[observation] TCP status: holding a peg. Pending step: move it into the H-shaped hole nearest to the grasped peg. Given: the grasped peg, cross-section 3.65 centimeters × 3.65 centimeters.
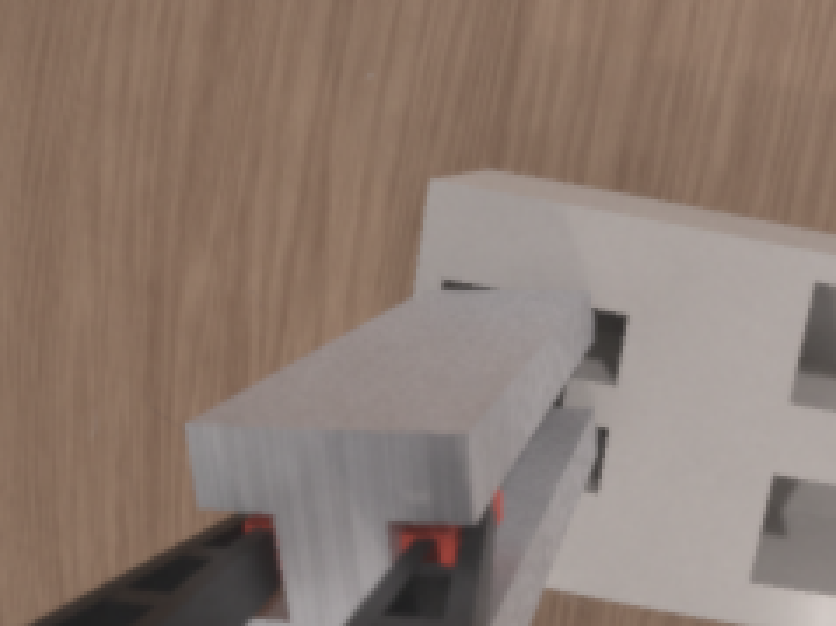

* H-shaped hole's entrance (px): (520,388)
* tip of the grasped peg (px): (510,374)
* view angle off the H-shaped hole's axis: 19 deg
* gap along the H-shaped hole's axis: 2.4 mm
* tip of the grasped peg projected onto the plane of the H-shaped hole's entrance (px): (512,371)
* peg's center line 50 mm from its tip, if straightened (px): (445,446)
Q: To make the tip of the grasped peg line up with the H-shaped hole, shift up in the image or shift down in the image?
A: down
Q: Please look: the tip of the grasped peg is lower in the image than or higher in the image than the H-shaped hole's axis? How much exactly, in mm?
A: higher, 3.8 mm
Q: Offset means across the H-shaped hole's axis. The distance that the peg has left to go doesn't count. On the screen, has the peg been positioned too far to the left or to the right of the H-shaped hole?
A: It has been positioned too far to the left.
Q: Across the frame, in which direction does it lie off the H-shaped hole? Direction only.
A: left
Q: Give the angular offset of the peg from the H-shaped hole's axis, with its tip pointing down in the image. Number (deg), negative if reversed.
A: 0
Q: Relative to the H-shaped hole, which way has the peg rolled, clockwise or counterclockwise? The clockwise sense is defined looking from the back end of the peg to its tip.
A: counterclockwise
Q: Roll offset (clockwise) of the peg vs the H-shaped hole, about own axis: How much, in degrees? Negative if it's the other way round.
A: -11
